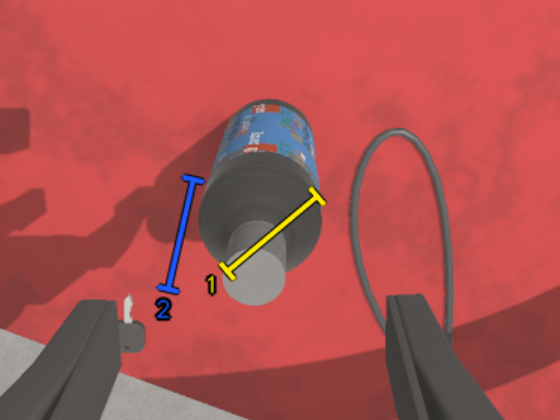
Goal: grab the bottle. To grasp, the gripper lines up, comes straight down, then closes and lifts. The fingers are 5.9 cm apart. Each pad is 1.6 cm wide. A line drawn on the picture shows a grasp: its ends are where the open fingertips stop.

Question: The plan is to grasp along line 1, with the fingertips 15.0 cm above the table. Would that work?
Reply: Yes
